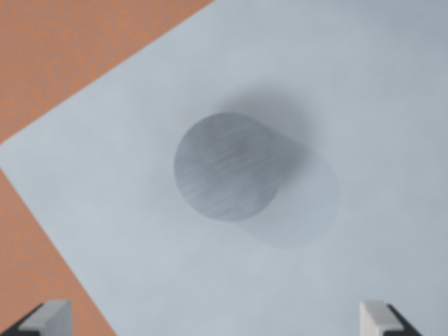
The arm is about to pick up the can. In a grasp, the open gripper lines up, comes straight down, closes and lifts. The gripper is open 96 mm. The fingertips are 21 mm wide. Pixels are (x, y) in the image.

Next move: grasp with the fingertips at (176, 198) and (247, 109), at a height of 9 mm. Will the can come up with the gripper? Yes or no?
Yes
